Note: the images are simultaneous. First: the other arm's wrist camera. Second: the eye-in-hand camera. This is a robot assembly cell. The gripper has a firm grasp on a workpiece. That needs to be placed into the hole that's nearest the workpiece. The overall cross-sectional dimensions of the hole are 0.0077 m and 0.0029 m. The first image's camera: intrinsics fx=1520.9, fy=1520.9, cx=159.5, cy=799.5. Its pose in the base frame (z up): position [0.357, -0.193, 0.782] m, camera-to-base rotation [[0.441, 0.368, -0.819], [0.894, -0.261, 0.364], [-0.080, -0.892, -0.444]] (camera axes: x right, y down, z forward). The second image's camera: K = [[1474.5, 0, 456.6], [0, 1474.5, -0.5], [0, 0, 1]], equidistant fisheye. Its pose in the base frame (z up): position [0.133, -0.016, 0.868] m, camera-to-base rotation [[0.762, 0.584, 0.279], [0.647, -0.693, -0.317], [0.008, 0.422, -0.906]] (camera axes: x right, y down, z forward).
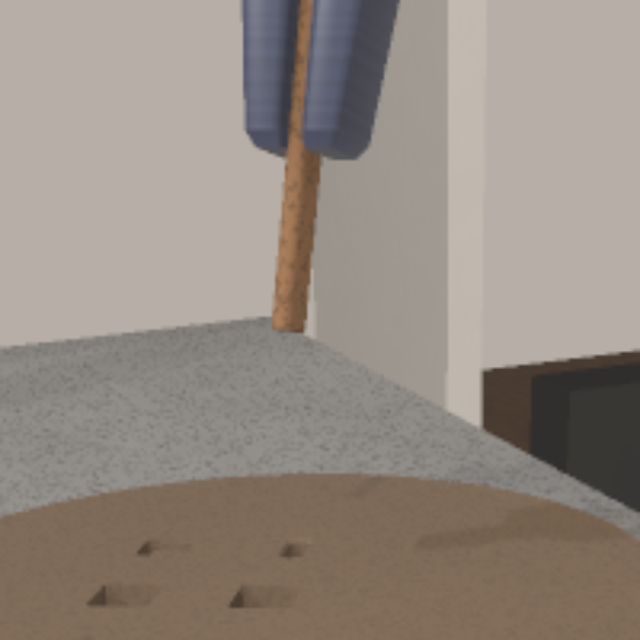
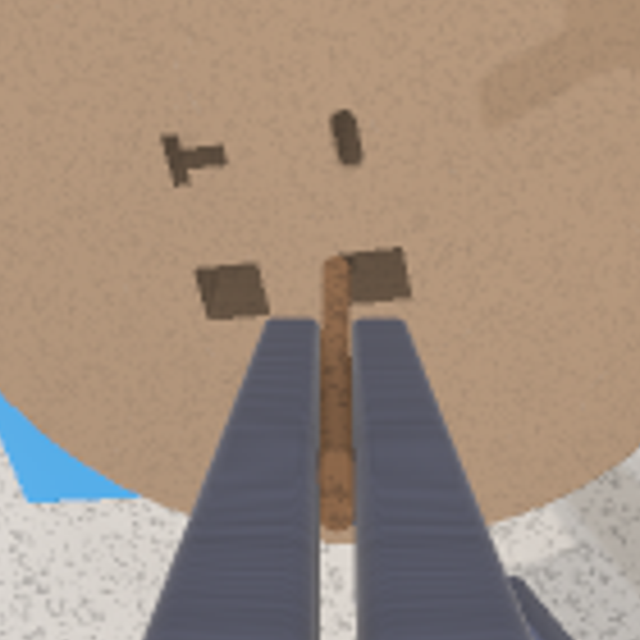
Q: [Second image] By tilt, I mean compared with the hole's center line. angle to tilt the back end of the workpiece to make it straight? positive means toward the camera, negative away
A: -13°
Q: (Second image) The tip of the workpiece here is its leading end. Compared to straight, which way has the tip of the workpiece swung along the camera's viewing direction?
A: Away from the camera
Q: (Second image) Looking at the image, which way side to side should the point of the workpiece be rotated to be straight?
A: Right
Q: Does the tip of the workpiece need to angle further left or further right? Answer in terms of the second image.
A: Further right
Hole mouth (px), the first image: [295, 548]
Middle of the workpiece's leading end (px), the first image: [288, 331]
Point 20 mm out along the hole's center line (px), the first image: [289, 401]
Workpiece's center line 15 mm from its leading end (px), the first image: [299, 206]
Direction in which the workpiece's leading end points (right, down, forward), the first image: [-0.07, 0.96, 0.28]
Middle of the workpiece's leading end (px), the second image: [335, 289]
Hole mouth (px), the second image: [347, 140]
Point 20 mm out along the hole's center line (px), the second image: [336, 235]
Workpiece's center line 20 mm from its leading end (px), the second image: [335, 378]
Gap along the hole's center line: 29.0 mm
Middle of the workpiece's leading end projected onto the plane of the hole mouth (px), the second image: [351, 143]
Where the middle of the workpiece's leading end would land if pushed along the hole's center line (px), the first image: [297, 549]
